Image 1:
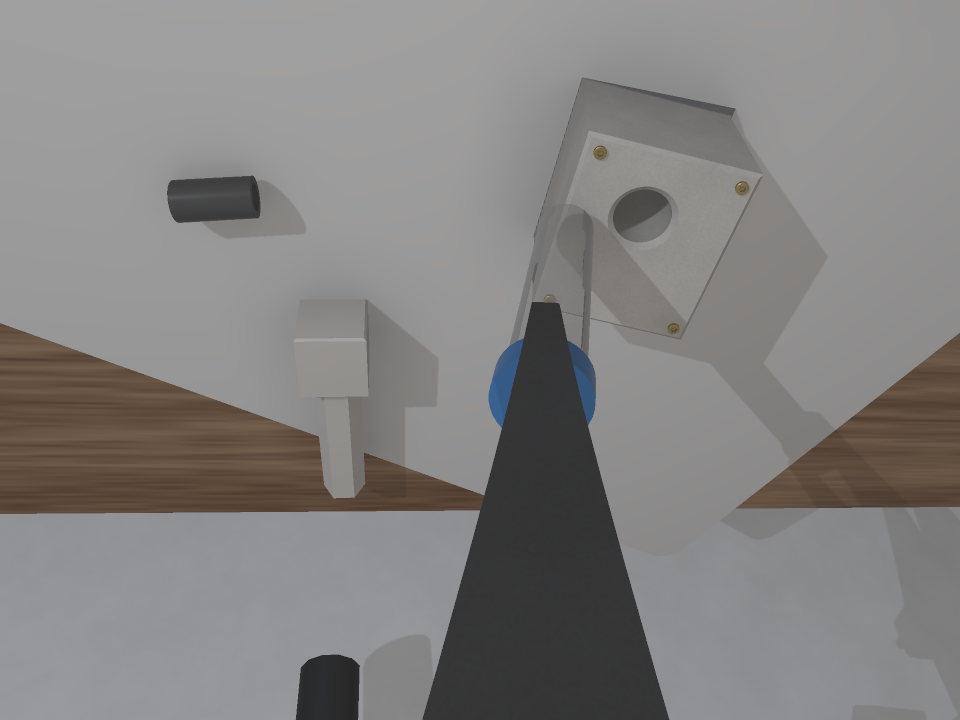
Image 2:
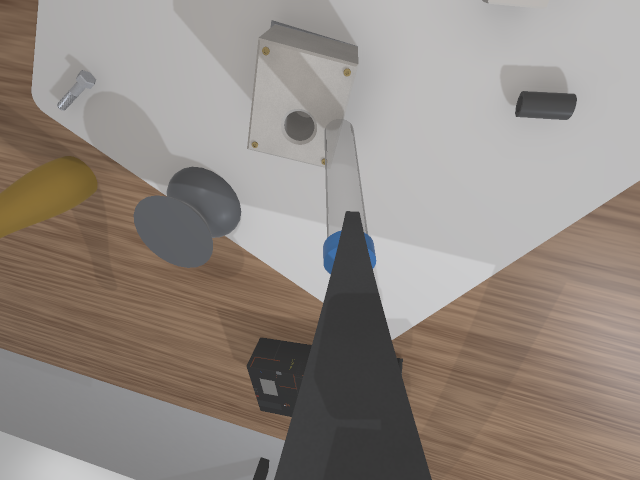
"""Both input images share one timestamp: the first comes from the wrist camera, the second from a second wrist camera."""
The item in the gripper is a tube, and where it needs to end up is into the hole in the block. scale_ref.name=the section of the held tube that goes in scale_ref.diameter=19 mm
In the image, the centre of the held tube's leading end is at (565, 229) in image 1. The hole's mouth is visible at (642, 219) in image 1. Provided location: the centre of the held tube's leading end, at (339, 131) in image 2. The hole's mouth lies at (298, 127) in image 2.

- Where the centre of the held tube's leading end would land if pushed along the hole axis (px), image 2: (339, 127)
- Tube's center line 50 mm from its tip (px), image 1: (557, 288)
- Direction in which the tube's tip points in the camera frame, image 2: [-0.01, -0.72, 0.69]
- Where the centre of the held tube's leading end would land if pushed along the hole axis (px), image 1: (565, 218)
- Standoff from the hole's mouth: 8 mm
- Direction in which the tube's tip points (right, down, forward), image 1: [0.15, -0.49, 0.86]
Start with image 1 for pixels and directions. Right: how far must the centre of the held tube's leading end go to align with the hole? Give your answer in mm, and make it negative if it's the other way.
26
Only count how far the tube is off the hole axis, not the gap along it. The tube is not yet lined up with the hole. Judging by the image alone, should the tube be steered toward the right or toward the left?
Toward the right
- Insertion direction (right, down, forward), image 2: [0.07, -0.61, 0.79]
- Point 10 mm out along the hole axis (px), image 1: (646, 232)
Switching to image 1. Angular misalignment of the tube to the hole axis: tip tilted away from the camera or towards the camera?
Away
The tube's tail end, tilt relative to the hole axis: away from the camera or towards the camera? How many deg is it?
Towards, 9 degrees
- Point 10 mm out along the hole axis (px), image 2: (297, 133)
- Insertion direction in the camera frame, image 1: [0.07, -0.61, 0.79]
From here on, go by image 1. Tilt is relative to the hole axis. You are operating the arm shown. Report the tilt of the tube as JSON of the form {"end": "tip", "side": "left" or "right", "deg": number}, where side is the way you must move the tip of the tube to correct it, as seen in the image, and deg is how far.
{"end": "tip", "side": "left", "deg": 3}
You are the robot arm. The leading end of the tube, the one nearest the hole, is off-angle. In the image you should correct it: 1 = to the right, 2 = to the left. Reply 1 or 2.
2
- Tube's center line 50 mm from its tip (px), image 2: (342, 178)
